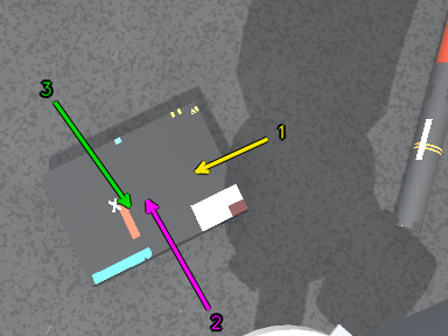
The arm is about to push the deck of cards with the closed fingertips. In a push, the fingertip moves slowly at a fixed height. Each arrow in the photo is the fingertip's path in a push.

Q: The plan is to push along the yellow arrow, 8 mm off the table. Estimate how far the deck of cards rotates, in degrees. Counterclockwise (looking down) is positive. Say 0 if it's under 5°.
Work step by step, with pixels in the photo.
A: The push goes from (266, 139) to (197, 171).
In the photo, it goes mostly left.
The center of mass is at (145, 194).
The push's line passes through the center of mass.
Pushing left, through the center of mass, slides it with almost no turn.
Answer: 0
